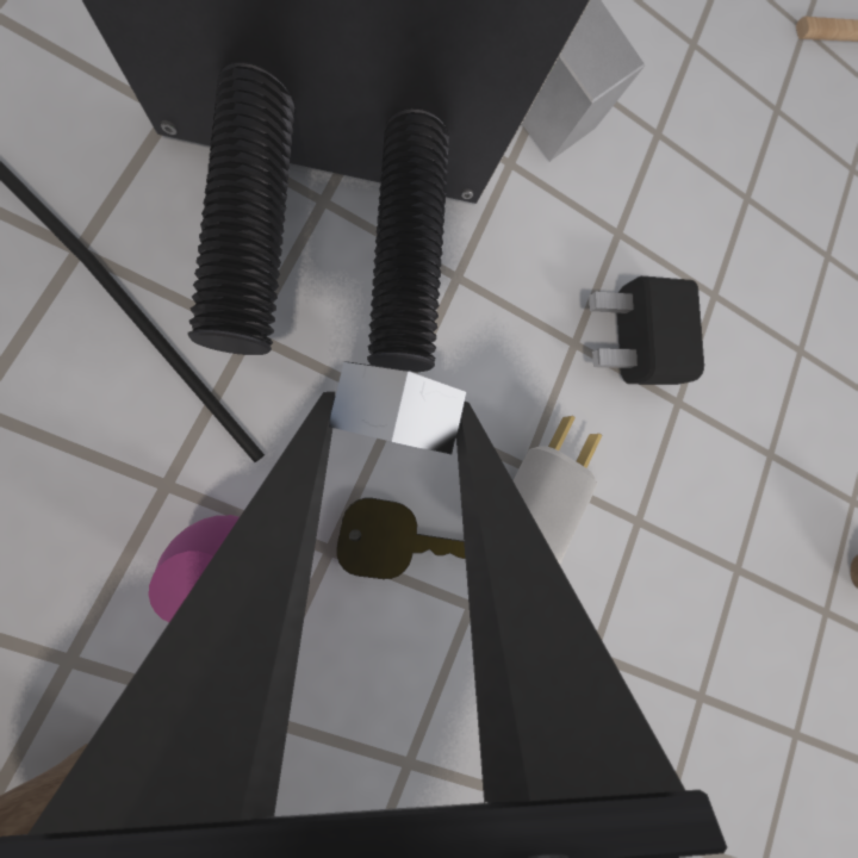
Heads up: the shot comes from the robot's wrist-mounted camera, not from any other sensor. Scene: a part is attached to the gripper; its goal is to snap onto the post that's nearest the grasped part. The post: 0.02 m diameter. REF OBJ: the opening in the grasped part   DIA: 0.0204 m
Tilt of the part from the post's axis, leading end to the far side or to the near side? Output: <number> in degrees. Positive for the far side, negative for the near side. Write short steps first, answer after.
If it were straight, the part would be seen about 79° from end-on
It's seen about 82° from end-on
Its back end leans 82 - 79 = 3° to the far side, so its leading end points to the near side
So: -3
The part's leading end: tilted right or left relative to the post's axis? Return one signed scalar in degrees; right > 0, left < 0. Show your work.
Leading end at (404, 381)
10 mm back along its center line: (396, 415)
If it were straight, that would be at (402, 416)
The difference has a component of 5.8 px left
At about 3.62 px/mm, that's 5.8 / 3.62 = 1.6 mm
Its back end leans asin(1.6 / 10) = 9° that way, so its leading end points right
So: 9
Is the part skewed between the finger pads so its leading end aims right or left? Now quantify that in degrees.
10° right
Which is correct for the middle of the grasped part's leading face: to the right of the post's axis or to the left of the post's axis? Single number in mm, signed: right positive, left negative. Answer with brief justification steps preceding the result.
Leading end at (404, 381), post at (401, 365)
Gap along the axis ≈ 4.9 mm
Pushed straight on, it lands at (405, 363)
Its miss has a component of 4.3 px right
Scale that way ≈ 3.55 px/mm
Offset = 4.3 / 3.55 = 1.2 mm
So: 1.2
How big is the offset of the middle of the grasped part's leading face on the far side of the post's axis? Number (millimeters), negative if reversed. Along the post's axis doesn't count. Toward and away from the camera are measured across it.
-2.2
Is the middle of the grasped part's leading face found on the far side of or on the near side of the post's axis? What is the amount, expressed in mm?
2.2 mm to the near side
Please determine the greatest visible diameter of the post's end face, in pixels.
64
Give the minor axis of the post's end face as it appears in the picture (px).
15
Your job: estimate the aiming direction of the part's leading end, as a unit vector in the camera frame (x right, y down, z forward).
[0.22, -0.97, 0.06]
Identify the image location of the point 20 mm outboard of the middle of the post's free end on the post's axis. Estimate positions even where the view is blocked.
(396, 435)
